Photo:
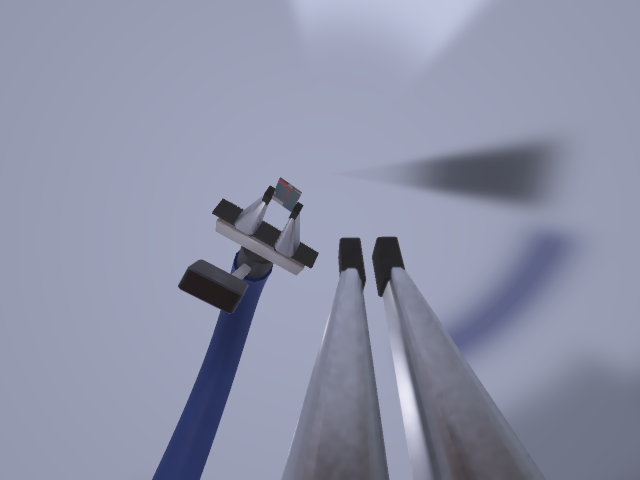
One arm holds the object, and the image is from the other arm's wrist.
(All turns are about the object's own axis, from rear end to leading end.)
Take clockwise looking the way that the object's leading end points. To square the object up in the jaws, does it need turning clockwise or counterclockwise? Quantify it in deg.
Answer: 6.5 degrees clockwise

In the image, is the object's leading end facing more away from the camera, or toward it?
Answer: Toward

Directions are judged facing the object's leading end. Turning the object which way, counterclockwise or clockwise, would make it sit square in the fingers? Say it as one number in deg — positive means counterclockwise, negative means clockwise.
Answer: 6.5

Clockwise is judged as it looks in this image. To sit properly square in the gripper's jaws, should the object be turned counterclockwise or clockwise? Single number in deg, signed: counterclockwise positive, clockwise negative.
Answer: 6.5
